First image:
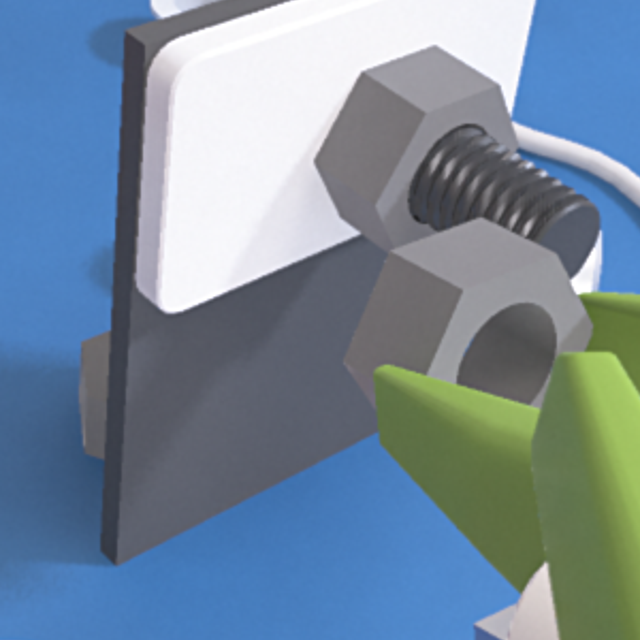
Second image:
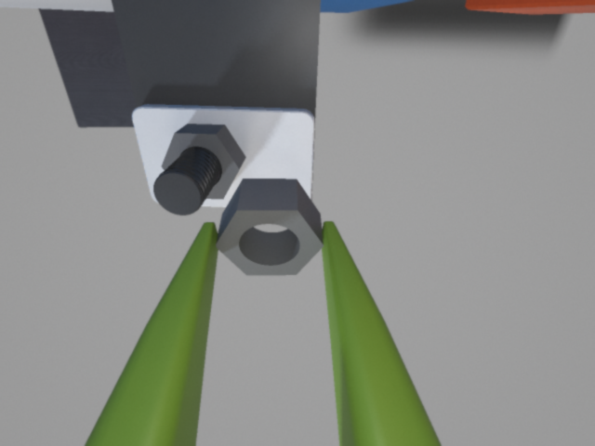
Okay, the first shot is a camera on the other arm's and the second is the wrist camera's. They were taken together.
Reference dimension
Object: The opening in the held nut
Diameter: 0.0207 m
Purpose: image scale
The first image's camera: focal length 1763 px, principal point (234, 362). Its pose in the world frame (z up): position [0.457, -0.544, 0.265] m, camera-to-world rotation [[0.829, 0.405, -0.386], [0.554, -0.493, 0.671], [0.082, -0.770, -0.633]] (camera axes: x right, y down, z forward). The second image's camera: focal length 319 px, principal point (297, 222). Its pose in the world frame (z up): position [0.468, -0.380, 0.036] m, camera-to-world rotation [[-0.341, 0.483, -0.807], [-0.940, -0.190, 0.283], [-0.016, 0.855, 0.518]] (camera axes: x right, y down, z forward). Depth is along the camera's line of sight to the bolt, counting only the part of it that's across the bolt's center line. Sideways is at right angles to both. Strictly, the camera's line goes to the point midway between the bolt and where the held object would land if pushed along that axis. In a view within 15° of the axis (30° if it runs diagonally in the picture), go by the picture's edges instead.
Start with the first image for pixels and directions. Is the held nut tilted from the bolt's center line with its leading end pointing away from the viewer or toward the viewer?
Away

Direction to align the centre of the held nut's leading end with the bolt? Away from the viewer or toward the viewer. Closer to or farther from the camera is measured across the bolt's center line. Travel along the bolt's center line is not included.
Away

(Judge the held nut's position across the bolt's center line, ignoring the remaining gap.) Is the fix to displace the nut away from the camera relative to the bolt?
Yes

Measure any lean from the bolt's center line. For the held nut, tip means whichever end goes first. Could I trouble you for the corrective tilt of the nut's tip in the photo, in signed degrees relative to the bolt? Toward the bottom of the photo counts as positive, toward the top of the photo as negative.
-6.0°

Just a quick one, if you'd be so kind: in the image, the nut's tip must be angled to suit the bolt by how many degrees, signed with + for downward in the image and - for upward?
-6.0°

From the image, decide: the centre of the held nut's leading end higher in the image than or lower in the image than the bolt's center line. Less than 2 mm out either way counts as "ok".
Lower
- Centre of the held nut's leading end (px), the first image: (433, 324)
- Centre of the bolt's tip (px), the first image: (564, 251)
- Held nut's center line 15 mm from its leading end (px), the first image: (498, 360)
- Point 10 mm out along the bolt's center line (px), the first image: (607, 280)
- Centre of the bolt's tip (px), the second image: (177, 194)
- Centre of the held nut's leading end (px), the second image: (271, 213)
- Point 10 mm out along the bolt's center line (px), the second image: (167, 207)
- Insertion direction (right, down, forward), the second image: [0.05, -0.52, 0.85]
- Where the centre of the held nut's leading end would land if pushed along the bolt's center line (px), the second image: (273, 206)
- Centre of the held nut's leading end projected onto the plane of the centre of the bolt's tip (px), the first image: (411, 308)
